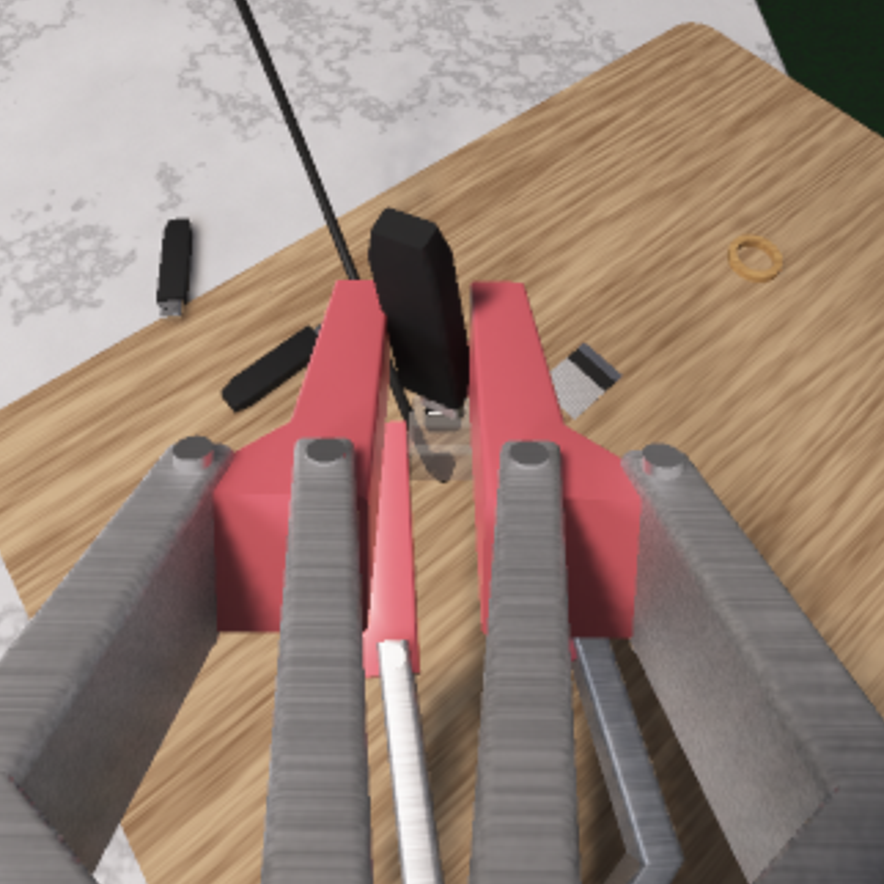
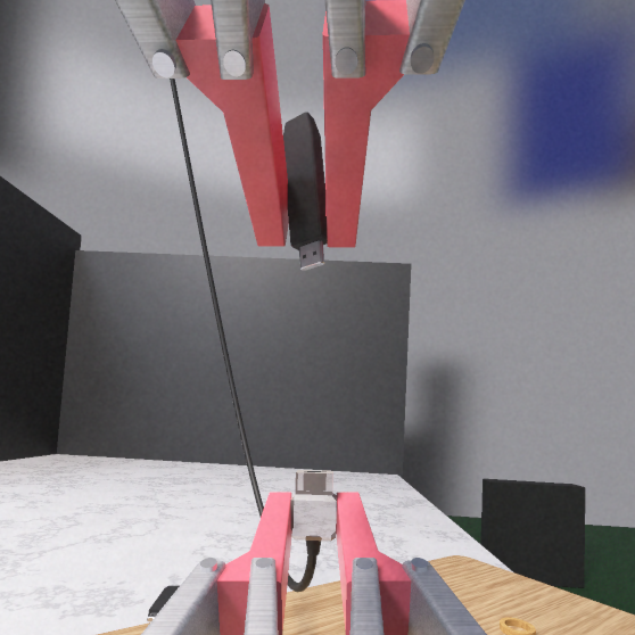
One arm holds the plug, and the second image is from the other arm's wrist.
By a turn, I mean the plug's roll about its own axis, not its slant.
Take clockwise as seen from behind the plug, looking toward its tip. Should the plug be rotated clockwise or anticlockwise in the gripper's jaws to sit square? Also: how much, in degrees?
Anticlockwise, 27 degrees
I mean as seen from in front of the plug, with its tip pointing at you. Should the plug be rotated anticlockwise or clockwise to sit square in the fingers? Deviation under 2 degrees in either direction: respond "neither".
Clockwise
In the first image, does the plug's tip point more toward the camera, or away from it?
Away
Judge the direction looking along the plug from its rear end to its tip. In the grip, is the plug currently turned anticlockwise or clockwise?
Clockwise
